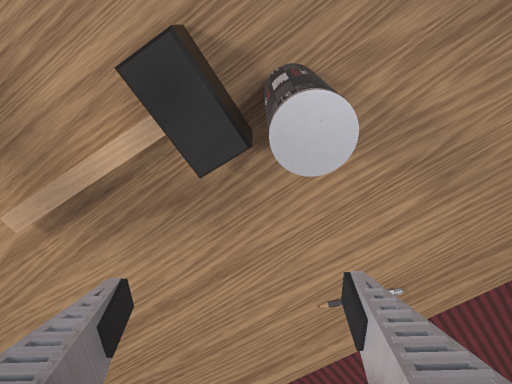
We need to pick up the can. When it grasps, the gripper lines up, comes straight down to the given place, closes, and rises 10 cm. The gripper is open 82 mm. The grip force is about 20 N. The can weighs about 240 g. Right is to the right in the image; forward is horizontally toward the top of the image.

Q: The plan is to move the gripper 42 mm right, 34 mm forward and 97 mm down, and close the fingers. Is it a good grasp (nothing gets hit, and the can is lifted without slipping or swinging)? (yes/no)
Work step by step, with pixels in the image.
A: Open fingertips: (244, 134) and (381, 130)
Their height above the table: 131 mm
Way in: clear.
The fingers overlap it by 3 mm from their tips.
Width at the pads: 52 mm
Once gripped, the pads press on it head-on.
Weight: about 240 g
Center of mass: (300, 109), 2 mm horizontally from the middle of where it's gripped
The pads can hold that.
Answer: yes

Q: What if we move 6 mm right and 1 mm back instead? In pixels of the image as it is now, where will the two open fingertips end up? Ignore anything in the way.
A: (147, 294) and (357, 288)

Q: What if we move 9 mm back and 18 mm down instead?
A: (147, 280) and (330, 275)
